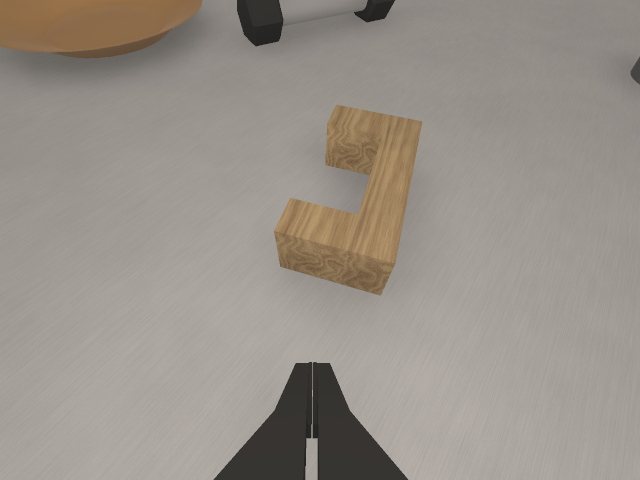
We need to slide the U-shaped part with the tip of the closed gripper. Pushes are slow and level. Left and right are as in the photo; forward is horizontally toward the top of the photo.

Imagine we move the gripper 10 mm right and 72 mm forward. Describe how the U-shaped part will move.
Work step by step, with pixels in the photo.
The push goes from (312, 368) to (334, 218).
In the photo, it goes mostly up.
The center of mass is at (366, 191).
The push's line passes left of the center of mass.
Pushing up, left of the center of mass, turns it clockwise.
Answer: It slides, and turns clockwise by about 5° (seen from above).
